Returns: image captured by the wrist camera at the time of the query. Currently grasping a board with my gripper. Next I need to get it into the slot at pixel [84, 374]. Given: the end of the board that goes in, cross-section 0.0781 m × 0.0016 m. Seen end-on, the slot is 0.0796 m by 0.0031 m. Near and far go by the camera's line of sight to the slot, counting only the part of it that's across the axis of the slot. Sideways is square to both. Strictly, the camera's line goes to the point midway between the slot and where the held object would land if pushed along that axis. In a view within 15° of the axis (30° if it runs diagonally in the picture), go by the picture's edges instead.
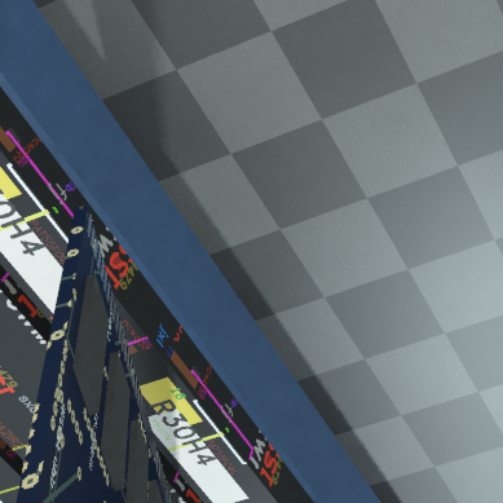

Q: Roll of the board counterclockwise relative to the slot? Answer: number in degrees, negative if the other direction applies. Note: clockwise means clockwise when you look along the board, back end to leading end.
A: -22
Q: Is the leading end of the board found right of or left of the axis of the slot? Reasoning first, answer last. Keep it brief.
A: Leading end at [137, 398], slot at [84, 374]
Gap along the axis ≈ 2.7 mm
Pushed straight in, it lands at [144, 384]
Its miss has a component of 57.9 px right
Scale that way ≈ 6.25 px/mm
Offset = 57.9 / 6.25 = 9.3 mm
Answer: Right
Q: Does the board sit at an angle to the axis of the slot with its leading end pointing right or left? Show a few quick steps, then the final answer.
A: Leading end at [137, 398]
10 mm back along its center line: [134, 454]
If it were straight, that would be at [108, 457]
The difference has a component of 21.8 px right
At about 6.85 px/mm, that's 21.8 / 6.85 = 3.2 mm
Its back end leans asin(3.2 / 10) = 19° that way, so its leading end points left
Answer: Left
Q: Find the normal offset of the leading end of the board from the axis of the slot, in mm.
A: 9.7 mm
